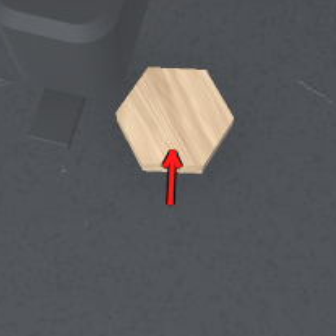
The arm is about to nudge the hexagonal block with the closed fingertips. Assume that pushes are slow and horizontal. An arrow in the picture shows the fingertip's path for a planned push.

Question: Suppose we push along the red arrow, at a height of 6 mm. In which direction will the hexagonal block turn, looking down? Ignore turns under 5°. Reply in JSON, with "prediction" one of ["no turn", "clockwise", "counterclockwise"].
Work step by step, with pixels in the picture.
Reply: The push goes from (170, 203) to (172, 152).
In the picture, it goes mostly up.
The center of mass is at (174, 119).
The push's line passes through the center of mass.
Pushing up, through the center of mass, slides it with almost no turn.
Answer: {"prediction": "no turn"}
